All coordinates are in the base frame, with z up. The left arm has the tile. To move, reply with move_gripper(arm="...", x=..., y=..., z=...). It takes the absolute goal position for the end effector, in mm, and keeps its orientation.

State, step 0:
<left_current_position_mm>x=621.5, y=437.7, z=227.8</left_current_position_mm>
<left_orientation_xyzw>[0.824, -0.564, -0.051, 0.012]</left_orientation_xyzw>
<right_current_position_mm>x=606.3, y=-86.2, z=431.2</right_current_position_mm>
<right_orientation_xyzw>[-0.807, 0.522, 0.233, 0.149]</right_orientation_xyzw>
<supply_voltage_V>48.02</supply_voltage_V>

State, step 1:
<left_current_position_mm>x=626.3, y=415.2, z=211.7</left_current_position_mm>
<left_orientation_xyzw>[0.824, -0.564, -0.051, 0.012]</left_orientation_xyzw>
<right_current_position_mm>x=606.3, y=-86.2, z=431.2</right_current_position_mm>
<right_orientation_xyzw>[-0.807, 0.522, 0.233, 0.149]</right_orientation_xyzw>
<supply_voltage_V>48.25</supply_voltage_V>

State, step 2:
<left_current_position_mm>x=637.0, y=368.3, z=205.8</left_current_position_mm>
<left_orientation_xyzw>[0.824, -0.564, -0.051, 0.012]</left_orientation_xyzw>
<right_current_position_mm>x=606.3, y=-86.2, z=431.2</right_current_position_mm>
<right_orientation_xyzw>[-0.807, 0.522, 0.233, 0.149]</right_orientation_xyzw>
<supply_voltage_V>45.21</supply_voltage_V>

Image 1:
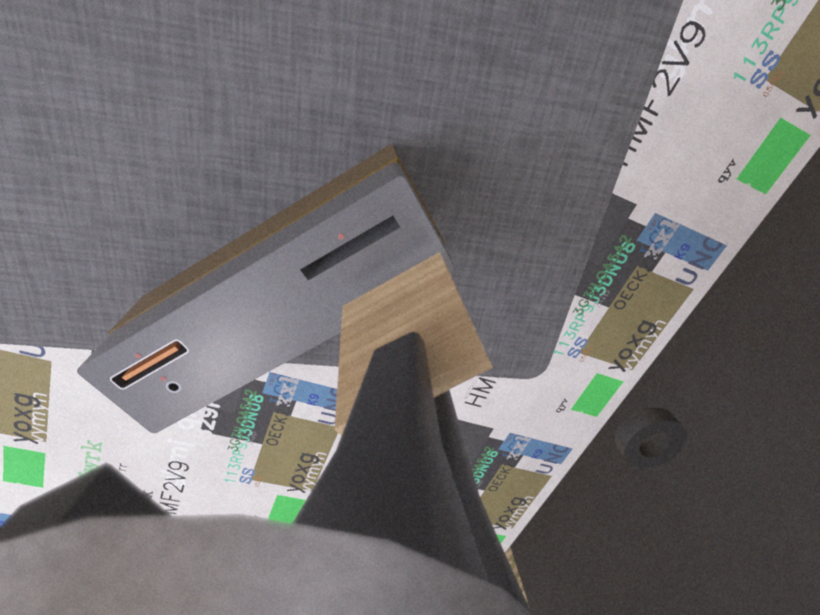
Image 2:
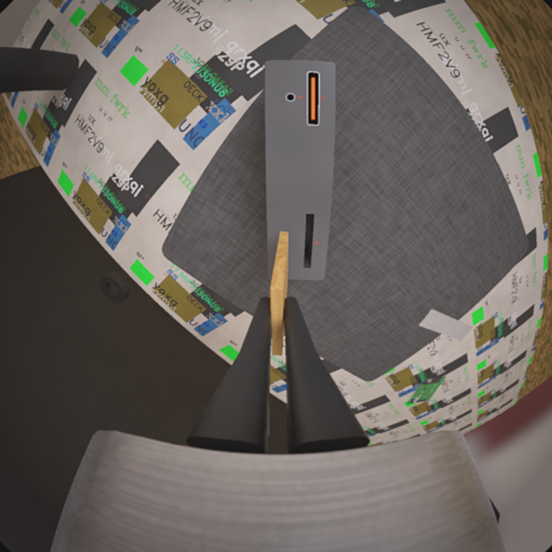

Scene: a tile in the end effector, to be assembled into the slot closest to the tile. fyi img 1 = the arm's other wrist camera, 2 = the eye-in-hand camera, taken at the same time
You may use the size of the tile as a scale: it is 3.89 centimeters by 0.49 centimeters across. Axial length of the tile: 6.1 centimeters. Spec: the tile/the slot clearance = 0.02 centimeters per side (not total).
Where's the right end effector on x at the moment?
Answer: 606.3 mm
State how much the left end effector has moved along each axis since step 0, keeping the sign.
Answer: x=15.5, y=-69.4, z=-22.0
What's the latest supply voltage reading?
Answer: 45.21 V
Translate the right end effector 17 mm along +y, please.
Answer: move_gripper(arm="right", x=606.3, y=-69.2, z=431.2)
